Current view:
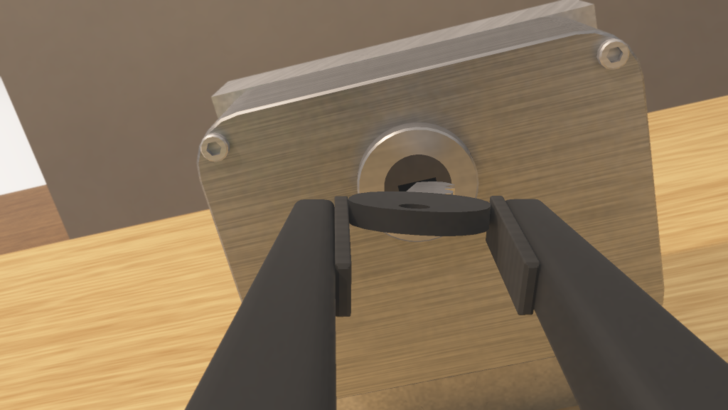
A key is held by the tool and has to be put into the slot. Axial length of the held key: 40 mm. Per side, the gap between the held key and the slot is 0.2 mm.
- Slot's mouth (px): (417, 187)
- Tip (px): (438, 187)
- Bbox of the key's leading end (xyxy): [432, 181, 444, 193]
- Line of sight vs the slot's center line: 19 degrees
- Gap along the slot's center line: 1.0 cm
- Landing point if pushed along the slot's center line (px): (433, 169)
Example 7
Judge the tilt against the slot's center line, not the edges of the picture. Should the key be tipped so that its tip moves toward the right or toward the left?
Its tip should move toward the left.
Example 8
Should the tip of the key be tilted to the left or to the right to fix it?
The tip should be tilted to the left.
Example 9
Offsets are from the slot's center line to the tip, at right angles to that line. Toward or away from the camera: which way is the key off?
Toward the camera
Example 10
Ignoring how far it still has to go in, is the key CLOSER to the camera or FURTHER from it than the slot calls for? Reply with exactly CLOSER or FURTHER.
CLOSER
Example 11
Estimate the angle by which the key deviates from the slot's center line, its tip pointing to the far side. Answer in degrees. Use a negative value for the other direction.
15
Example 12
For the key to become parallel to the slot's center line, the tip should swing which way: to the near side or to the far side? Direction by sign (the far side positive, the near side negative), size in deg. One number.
-15
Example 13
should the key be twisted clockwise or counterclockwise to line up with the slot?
counterclockwise
